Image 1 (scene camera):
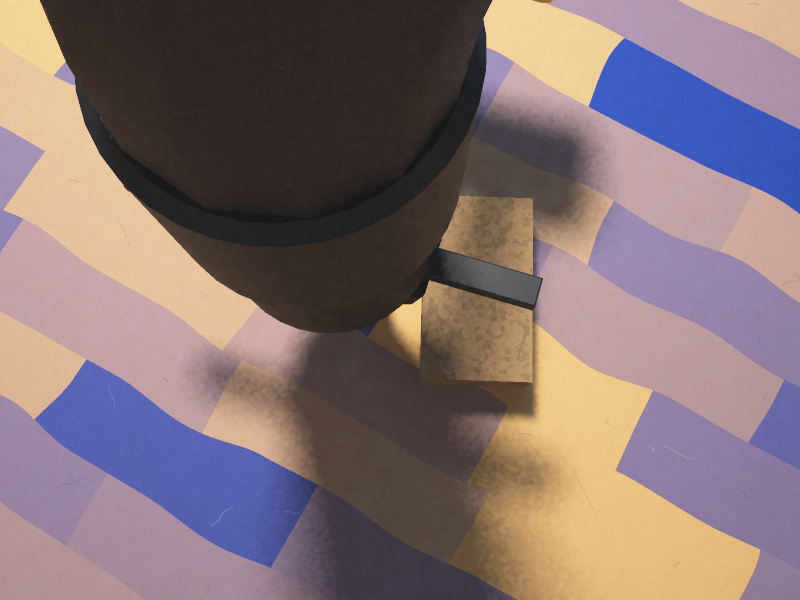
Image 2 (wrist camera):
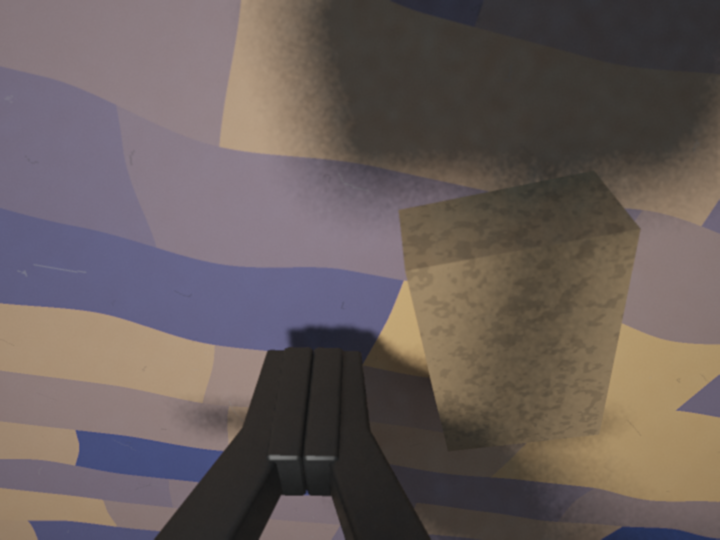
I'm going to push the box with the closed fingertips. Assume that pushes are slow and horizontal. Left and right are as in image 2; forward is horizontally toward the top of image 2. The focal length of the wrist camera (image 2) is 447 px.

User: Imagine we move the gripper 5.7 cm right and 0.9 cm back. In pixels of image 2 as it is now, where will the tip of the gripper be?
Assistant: [532, 389]

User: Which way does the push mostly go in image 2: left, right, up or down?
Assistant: right

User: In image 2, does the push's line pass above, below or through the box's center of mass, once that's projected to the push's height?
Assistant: Below it

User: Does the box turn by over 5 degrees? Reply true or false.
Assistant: true

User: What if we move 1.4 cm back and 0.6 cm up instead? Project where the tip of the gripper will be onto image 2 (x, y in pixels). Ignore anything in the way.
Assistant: [317, 419]

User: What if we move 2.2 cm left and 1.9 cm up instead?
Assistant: [208, 438]
